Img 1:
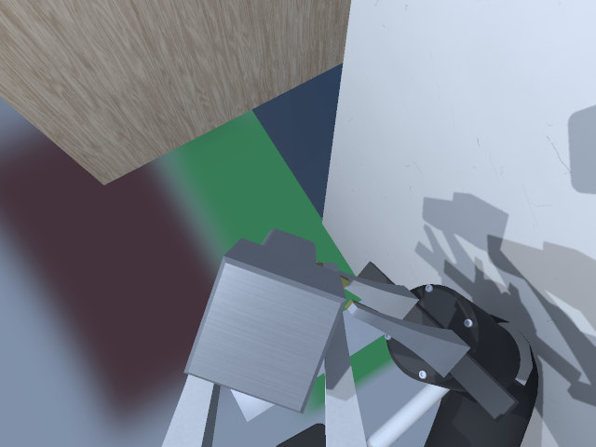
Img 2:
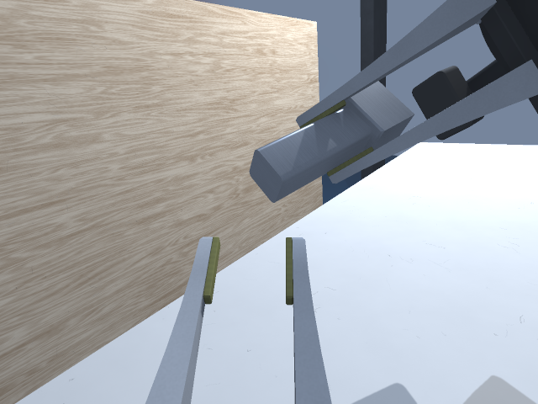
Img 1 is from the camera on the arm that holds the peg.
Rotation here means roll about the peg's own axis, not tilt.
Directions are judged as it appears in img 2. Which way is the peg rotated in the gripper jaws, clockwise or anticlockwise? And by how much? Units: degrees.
20 degrees anticlockwise
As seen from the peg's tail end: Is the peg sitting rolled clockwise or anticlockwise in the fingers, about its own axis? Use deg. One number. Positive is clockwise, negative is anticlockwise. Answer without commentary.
+20
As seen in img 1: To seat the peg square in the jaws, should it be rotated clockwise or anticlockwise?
anticlockwise
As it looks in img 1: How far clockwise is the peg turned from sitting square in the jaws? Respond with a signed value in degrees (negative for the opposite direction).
+20
